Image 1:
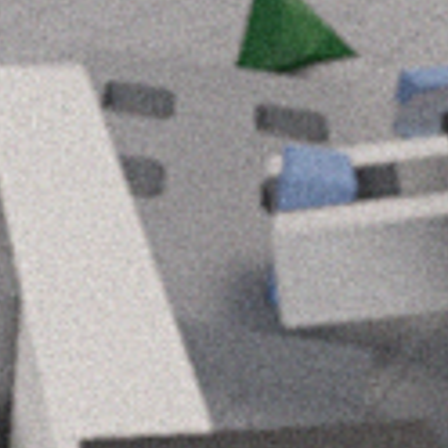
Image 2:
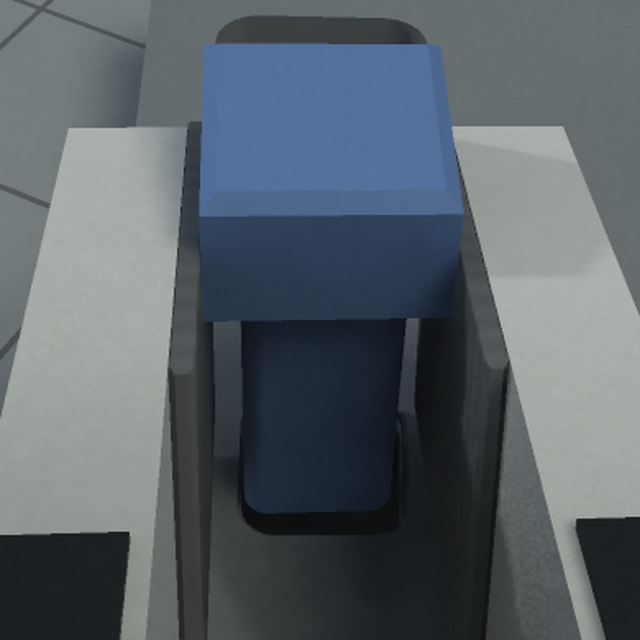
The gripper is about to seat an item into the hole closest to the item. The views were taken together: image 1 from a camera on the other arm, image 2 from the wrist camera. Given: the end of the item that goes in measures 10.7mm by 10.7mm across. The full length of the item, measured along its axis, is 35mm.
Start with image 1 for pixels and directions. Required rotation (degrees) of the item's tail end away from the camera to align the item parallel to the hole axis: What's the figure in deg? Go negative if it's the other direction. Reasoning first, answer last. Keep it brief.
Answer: Bottom at [291, 295]
30 mm back along its center line: [316, 181]
If it were straight, that would be at [316, 181]
The difference has a component of 0.0 px away from the camera
At about 2.19 px/mm, that's 0.0 / 2.19 = 0.0 mm
Its tail end leans asin(0.0 / 30) = 0° that way
So: 0
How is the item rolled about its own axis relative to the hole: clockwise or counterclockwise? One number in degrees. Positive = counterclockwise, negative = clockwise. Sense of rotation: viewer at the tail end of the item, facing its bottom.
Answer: 2
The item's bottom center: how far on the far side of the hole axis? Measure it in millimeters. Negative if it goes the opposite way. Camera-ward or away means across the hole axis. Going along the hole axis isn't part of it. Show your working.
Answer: Image 1: bottom at [291, 295], hole at [293, 294]
Image 2: bottom at [315, 455], hole at [324, 462]
Let g be the gap along the axis, d the offset away from image 1's camera, and s the offset to the right in image 1
s ≈ -0.5 mm
In image 1 it looks -0.3 mm out along the axis: 0.84 g + 0.54 d = -0.3
In image 2 it looks -0.7 mm across the axis (right is positive): 1.0 d - 0.08 s = -0.7
Solving: g = 0.1 mm, d = -0.7 mm
So: -0.7
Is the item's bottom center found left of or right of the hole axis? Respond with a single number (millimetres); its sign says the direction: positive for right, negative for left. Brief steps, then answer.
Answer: Bottom at [291, 295], hole at [293, 294]
Gap along the axis ≈ 0.1 mm
Pushed straight in, it lands at [291, 295]
Its miss has a component of 2.2 px left
Scale that way ≈ 4.38 px/mm
Offset = 2.2 / 4.38 = 0.5 mm
So: -0.5
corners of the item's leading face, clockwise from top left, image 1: [270, 280], [311, 286], [313, 310], [270, 304]
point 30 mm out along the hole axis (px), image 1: [318, 180]
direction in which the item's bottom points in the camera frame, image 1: [-0.07, 0.88, 0.47]
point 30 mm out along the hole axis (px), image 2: [336, 176]
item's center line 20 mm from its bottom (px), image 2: [322, 276]
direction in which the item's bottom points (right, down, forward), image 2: [-0.06, 0.71, 0.70]
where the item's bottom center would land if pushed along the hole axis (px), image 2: [315, 456]
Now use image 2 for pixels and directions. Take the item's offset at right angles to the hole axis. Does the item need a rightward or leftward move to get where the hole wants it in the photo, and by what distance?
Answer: Rightward, 0.7 mm
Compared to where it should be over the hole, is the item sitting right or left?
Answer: left
